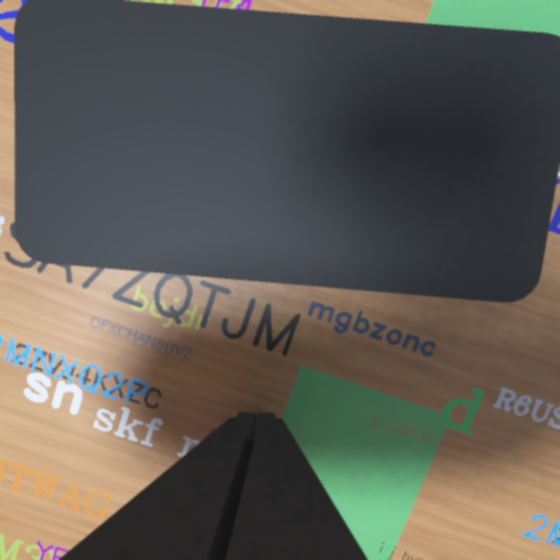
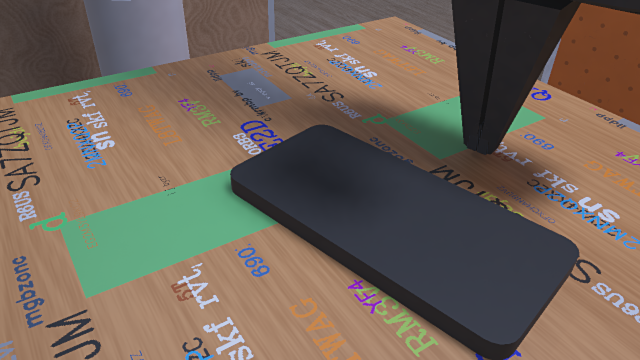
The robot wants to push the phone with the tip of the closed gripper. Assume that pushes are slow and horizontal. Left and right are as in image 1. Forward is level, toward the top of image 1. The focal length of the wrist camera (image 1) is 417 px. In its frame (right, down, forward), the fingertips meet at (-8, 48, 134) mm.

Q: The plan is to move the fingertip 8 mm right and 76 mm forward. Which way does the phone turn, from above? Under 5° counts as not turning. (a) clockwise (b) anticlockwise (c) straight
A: c

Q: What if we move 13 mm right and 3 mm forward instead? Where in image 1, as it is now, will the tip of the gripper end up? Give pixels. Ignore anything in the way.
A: (295, 422)

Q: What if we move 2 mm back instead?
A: (256, 435)

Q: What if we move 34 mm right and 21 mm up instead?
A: (375, 469)
